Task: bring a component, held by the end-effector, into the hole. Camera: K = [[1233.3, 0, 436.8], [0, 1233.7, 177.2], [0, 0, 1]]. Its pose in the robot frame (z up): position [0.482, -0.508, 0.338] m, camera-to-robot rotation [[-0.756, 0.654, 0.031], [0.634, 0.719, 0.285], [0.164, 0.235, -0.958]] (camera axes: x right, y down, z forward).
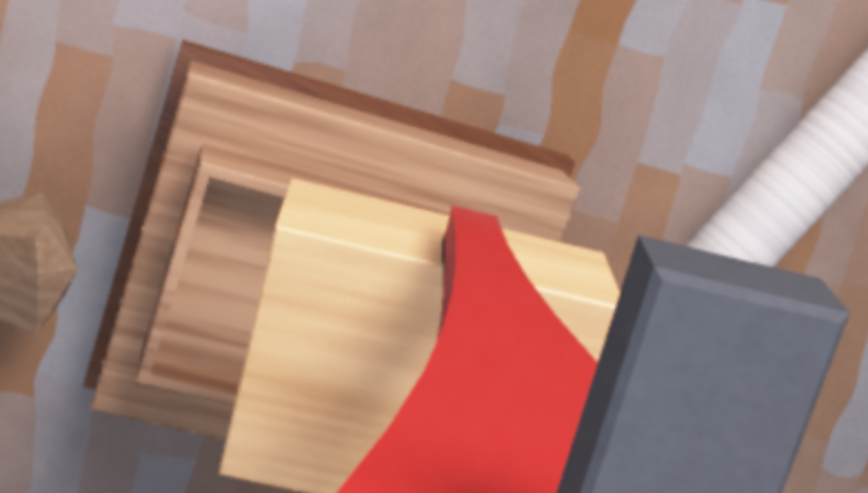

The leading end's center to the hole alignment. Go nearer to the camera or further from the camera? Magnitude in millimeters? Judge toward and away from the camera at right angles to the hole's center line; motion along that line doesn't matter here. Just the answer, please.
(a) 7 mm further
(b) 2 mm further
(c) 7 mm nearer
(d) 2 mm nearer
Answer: a
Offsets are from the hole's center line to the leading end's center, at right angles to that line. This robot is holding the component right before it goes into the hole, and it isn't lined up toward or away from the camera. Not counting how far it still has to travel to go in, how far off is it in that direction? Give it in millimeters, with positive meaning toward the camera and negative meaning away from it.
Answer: +7 mm
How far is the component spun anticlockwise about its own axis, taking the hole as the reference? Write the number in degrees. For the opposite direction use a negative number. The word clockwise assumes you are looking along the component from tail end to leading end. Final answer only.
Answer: 4
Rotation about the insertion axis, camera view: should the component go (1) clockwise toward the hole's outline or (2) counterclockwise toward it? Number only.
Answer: 1
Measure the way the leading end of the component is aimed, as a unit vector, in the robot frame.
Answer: [-0.15, 0.06, -0.99]
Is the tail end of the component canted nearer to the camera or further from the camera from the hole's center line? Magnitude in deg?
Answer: 1 deg further
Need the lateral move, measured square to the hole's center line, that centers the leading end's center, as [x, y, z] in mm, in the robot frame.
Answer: [20.1, -1.6, 0.0]
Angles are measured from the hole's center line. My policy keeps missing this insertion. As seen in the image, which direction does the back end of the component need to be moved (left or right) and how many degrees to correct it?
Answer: Right, 9 degrees
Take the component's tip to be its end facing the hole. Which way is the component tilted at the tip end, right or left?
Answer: Right
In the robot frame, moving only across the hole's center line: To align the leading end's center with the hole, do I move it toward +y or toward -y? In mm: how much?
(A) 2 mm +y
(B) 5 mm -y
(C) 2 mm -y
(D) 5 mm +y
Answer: C
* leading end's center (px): (418, 329)
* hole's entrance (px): (309, 310)
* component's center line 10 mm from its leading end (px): (418, 353)
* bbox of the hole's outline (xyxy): [150, 176, 465, 434]
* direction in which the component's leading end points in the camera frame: [-0.01, -0.29, 0.96]
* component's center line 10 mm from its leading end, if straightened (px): (427, 350)
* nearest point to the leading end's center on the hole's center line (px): (326, 397)
